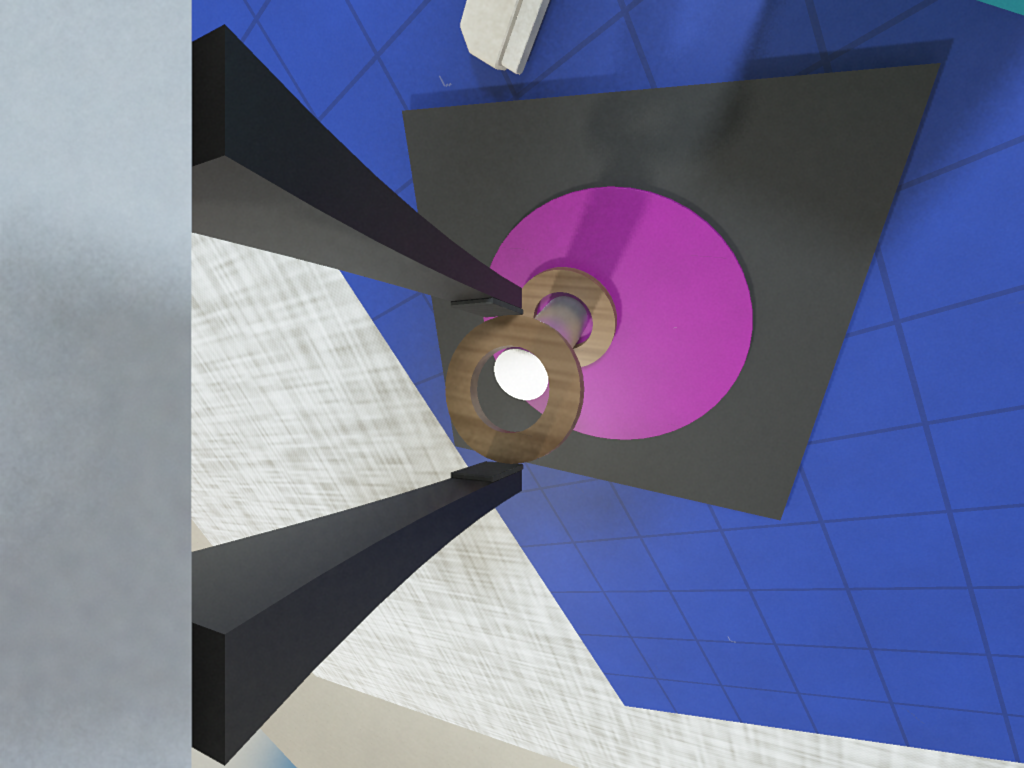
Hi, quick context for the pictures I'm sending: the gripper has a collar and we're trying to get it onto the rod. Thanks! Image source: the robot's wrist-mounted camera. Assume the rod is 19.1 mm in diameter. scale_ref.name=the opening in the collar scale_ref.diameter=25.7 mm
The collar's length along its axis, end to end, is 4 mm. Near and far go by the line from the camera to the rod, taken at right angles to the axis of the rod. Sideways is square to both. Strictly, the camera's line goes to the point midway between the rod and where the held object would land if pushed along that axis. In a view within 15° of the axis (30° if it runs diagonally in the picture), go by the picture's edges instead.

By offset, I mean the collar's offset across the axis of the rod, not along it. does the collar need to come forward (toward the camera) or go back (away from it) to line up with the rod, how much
back, 5 mm

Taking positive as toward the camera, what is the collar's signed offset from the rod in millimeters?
+5 mm

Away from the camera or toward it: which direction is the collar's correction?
Away from the camera.

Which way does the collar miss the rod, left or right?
right

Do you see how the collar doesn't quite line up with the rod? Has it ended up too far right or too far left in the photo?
It's ended up too far right.

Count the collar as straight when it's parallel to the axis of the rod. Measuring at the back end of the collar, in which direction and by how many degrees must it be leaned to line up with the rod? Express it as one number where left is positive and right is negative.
-19°

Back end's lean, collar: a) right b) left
b

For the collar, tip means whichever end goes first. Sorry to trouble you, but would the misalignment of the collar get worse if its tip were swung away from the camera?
Yes

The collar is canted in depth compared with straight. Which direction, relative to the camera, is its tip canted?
Away from the camera
